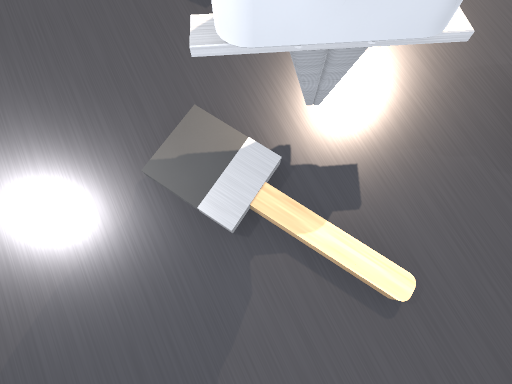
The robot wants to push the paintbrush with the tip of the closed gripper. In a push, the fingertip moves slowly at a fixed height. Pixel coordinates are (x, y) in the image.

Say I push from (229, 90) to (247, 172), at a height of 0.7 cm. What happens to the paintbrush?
It slides, and turns counterclockwise by about 10° (seen from above).
